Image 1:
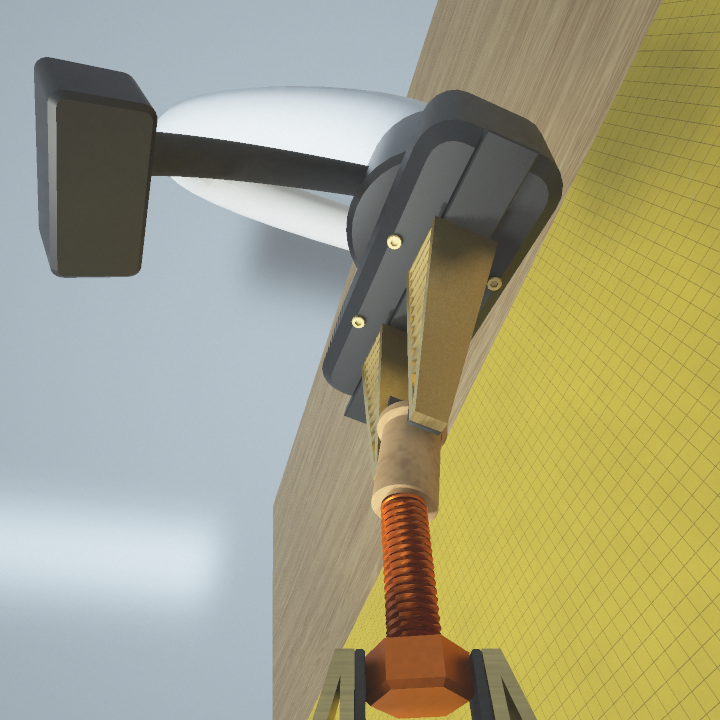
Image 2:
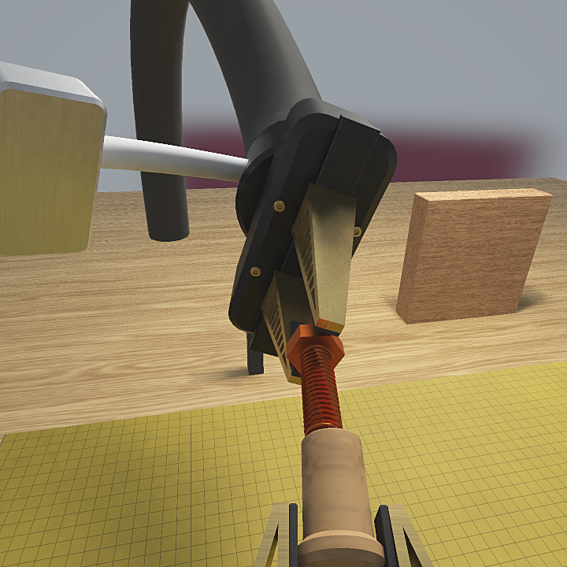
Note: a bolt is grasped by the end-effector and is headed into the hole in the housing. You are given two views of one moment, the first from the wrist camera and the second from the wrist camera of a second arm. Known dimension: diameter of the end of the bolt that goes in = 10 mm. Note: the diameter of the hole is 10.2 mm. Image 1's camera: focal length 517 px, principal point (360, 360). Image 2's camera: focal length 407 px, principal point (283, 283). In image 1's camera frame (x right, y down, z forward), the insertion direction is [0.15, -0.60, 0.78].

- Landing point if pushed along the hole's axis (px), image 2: (324, 441)

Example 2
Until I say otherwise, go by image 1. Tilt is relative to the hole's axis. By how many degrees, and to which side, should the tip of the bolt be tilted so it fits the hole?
9° to the right

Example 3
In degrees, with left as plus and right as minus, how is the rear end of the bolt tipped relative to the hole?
-9°
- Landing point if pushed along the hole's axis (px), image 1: (403, 502)
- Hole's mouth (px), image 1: (404, 508)
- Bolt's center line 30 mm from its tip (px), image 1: (415, 658)
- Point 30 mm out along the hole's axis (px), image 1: (390, 653)
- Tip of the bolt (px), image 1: (403, 505)
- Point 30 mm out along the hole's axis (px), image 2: (323, 348)
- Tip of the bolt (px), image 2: (324, 437)
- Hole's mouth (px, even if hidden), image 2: (331, 442)

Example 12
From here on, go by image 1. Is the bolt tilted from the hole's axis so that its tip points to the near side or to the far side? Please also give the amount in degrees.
Near side, 2°

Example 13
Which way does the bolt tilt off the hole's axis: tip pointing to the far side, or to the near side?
Near side
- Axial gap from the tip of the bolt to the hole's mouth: 0.9 mm

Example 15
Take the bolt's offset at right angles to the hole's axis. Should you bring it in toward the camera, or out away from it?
Out away from it

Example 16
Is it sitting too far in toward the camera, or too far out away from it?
Too far in toward the camera

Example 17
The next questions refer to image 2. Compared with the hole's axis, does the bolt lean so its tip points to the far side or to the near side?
Near side
